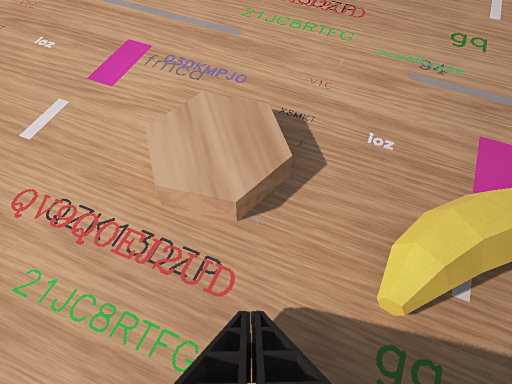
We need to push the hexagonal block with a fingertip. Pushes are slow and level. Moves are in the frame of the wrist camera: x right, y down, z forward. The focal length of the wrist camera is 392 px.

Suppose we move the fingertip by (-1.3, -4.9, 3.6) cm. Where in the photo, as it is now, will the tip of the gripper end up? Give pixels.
(221, 184)

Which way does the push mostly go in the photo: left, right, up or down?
up

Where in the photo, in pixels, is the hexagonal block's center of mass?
(217, 152)

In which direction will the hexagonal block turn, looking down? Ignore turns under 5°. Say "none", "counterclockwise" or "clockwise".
none

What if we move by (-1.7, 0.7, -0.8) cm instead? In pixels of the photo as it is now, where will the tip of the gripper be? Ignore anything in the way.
(198, 361)
